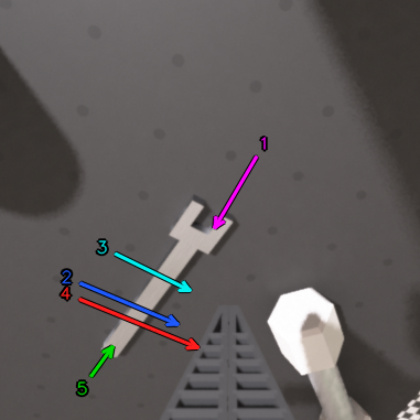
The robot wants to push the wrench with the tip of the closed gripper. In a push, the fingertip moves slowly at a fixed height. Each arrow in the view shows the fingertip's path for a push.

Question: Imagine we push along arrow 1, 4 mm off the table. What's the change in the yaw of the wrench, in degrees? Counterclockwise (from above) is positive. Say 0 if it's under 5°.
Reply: 0
